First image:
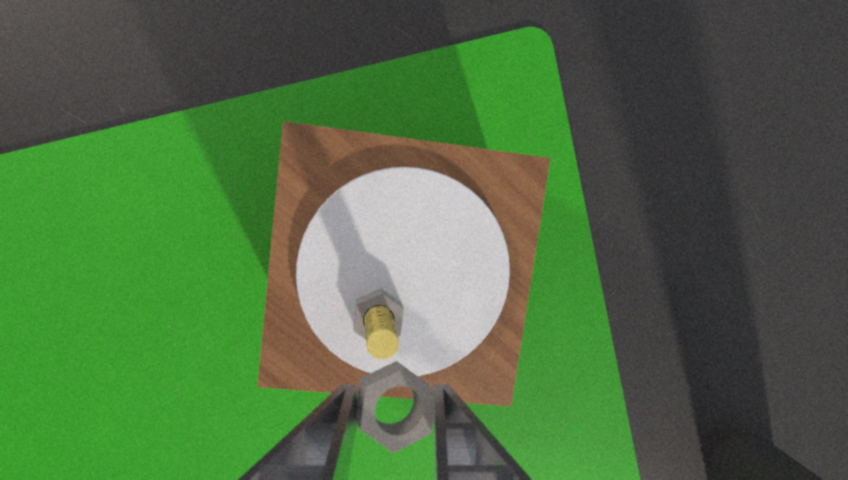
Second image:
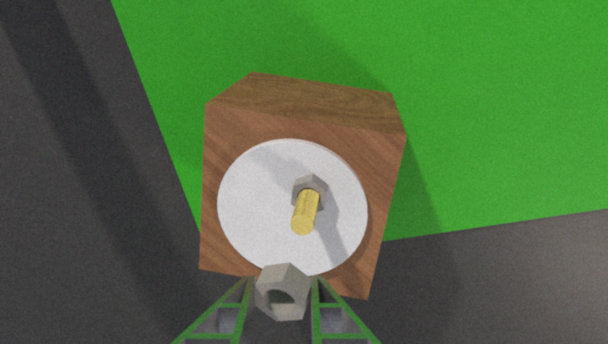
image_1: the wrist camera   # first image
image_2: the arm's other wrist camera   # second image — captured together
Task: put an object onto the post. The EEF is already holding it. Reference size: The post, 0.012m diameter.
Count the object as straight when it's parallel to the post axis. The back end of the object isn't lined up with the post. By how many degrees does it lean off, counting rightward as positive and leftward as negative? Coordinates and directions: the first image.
+9°
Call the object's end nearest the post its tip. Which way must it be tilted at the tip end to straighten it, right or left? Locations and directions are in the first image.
right
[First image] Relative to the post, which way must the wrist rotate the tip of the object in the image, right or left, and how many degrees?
Right, 9 degrees
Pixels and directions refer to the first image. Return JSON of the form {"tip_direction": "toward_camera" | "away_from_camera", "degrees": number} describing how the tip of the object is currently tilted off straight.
{"tip_direction": "away_from_camera", "degrees": 7}
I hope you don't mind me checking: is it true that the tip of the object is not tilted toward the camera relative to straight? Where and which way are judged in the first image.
Yes
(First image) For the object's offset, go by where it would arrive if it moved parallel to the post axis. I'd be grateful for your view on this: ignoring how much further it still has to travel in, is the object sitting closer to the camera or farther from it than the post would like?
farther
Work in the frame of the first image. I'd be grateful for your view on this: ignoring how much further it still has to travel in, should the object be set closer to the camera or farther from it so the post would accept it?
closer
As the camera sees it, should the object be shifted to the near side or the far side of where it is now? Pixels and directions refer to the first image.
the near side
